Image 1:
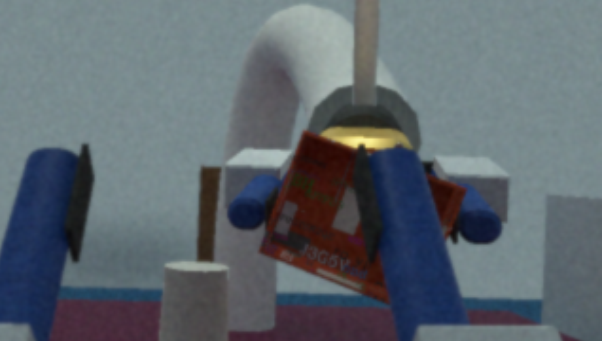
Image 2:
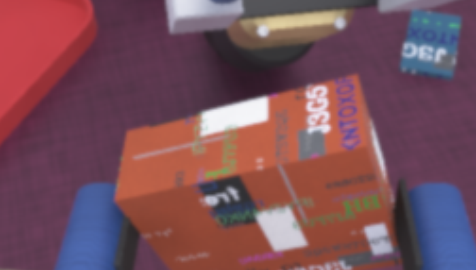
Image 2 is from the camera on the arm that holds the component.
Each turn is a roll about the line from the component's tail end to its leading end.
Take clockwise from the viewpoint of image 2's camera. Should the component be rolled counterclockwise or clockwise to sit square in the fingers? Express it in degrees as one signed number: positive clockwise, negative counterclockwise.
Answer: 18

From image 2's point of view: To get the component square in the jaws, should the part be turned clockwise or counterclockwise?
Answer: Clockwise

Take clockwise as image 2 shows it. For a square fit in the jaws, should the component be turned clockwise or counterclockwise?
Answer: Clockwise

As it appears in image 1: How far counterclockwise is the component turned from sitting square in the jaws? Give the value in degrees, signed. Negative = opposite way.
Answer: -18
